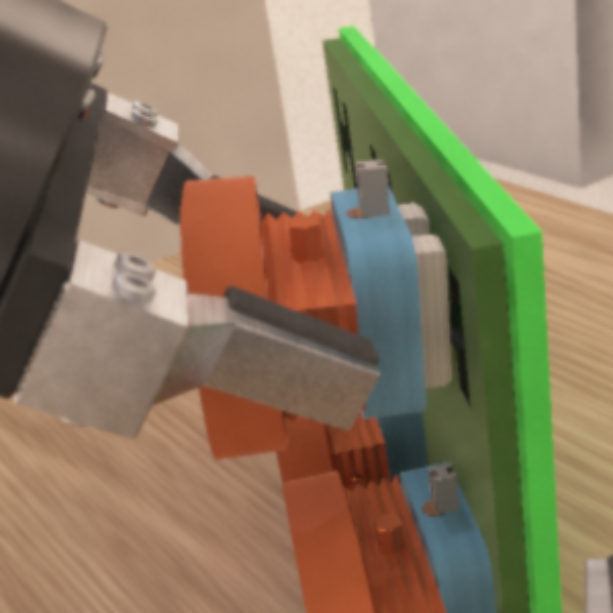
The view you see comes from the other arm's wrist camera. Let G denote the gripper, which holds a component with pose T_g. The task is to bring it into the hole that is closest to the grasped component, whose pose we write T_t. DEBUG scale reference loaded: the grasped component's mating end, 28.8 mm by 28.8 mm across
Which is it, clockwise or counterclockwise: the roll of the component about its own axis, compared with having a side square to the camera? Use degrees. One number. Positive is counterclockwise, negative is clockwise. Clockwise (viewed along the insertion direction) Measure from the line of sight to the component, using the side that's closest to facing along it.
-24
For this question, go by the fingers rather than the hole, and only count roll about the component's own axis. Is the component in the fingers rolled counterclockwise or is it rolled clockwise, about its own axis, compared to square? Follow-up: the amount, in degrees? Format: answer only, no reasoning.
0 degrees
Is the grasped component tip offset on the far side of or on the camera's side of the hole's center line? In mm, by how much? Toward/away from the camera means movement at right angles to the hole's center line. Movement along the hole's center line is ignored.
Hard to tell from this view: probably between 13.0 mm to the camera's side and 3.0 mm to the camera's side. A closer look or another angle would help.
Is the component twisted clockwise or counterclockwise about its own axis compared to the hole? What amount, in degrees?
2 degrees counterclockwise
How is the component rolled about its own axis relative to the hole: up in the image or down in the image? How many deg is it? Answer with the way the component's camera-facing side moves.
2 degrees up
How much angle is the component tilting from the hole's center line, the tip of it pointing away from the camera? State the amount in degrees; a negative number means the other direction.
-1
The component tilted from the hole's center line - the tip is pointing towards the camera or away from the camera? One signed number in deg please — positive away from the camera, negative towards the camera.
-1
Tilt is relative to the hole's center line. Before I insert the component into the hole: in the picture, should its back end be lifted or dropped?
Dropped
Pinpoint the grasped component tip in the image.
[436, 291]
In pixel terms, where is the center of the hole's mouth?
[447, 317]
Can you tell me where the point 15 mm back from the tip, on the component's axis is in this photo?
[363, 299]
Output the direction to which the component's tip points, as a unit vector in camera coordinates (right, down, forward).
[0.97, -0.12, 0.20]
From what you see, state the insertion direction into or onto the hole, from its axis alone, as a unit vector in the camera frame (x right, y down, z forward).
[0.96, -0.19, 0.22]
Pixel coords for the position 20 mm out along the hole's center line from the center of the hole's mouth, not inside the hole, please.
[354, 335]
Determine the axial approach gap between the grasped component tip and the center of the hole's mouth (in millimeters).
2.3
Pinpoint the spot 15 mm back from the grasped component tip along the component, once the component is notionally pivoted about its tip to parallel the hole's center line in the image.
[364, 304]
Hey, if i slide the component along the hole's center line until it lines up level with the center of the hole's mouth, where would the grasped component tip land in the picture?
[446, 289]
